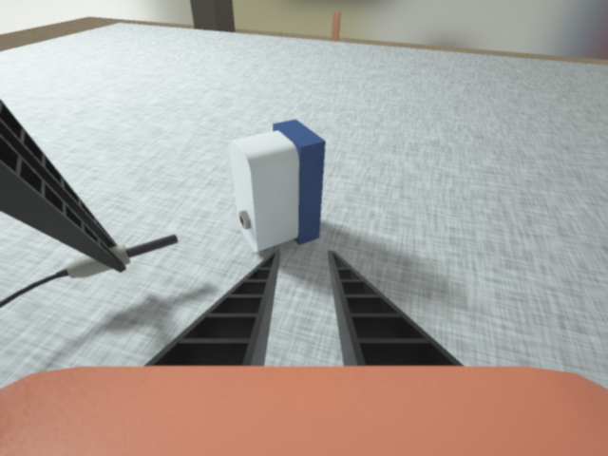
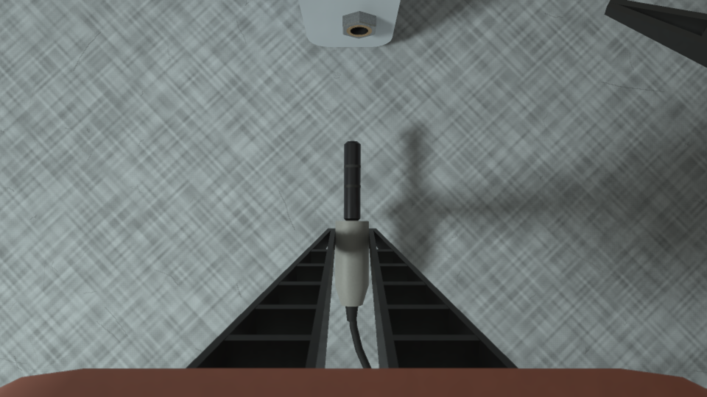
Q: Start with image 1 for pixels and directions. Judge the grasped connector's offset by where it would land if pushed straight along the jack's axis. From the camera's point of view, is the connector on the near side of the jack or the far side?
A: The far side.

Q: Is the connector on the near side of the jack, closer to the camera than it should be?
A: No

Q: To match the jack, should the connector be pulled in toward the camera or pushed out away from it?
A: Pulled in

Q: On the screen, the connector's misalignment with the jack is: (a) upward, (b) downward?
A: (a) upward
